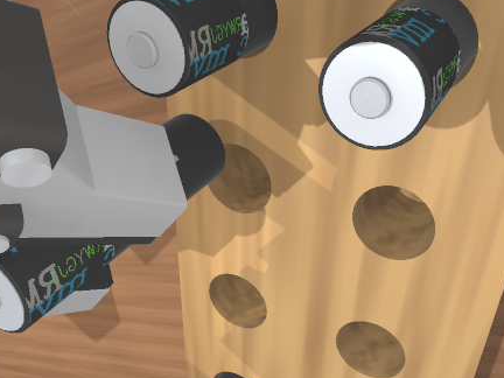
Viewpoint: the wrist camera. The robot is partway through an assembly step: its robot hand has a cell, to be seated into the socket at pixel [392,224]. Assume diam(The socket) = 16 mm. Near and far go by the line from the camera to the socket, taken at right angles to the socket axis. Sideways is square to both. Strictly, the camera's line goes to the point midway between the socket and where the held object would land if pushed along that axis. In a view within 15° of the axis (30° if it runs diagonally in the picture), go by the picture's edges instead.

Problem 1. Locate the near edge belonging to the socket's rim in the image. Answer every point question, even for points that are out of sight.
(422, 200)
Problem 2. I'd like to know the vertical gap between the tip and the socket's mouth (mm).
5 mm
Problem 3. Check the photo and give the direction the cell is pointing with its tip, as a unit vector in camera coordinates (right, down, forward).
[0.44, -0.49, 0.76]
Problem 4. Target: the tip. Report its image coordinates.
(195, 147)
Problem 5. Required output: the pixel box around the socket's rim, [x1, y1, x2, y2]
[352, 185, 435, 260]
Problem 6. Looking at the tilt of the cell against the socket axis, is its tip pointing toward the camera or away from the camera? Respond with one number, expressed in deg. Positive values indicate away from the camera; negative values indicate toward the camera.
0
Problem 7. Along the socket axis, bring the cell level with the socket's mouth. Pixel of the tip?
(207, 139)
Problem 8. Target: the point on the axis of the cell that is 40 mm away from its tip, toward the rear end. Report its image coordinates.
(43, 252)
